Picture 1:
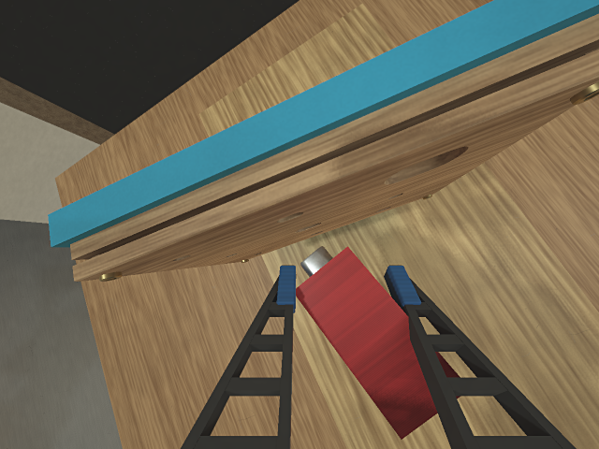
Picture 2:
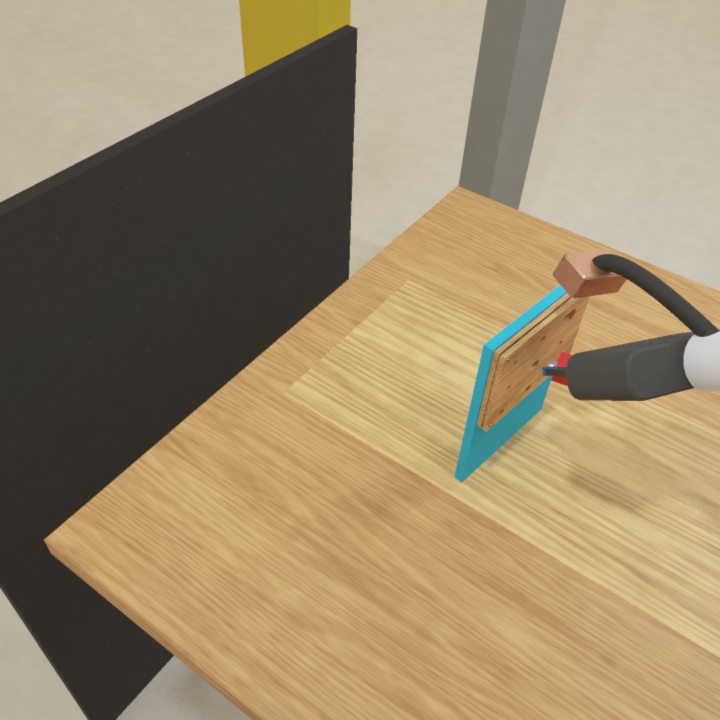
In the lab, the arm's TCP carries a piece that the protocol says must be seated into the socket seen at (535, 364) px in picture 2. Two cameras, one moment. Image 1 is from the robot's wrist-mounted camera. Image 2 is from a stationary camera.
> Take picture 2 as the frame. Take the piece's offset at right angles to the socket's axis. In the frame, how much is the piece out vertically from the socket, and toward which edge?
7.5 mm, toward the top edge
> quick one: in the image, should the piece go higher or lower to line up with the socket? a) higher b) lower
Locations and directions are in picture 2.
b
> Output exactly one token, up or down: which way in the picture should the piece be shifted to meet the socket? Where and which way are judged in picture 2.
down
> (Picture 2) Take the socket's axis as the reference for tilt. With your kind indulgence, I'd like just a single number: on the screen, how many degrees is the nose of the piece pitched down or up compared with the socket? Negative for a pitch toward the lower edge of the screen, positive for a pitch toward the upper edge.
-15°
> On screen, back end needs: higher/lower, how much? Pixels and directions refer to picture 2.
Lower, 15°
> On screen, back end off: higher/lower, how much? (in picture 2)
Higher, 15°
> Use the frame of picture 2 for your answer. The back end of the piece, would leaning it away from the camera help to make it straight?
No
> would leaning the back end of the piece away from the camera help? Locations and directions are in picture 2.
no
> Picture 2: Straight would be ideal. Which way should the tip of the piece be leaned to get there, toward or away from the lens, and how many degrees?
Away from the lens, 15°
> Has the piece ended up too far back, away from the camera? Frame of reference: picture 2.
No
